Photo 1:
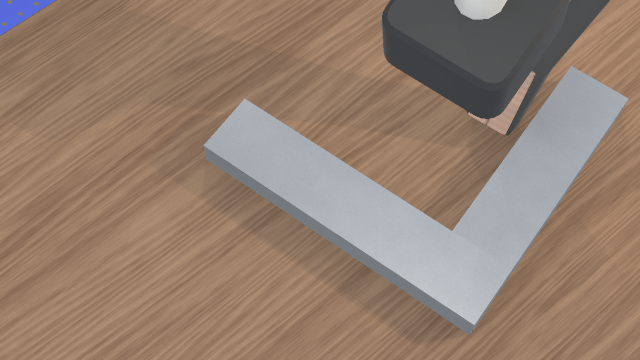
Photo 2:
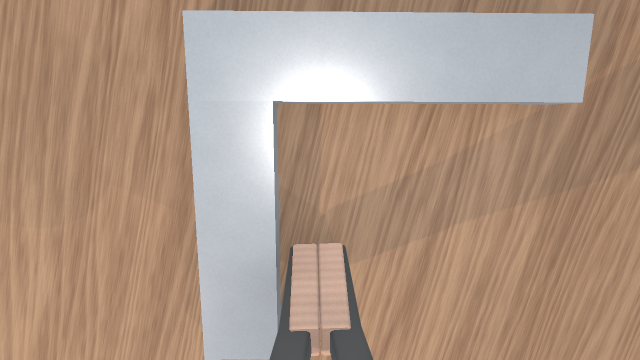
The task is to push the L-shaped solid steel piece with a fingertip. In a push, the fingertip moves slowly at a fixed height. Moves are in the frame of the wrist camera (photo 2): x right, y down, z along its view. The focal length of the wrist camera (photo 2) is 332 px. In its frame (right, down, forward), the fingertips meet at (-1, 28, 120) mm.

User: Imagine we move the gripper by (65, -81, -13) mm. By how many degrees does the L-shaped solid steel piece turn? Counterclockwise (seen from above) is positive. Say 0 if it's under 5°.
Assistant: 19

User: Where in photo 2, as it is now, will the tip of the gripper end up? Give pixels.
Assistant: (518, 19)

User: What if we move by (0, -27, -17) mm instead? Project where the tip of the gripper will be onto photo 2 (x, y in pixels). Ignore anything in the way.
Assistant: (319, 185)

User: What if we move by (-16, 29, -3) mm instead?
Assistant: (273, 342)

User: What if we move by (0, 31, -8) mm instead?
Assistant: (318, 355)
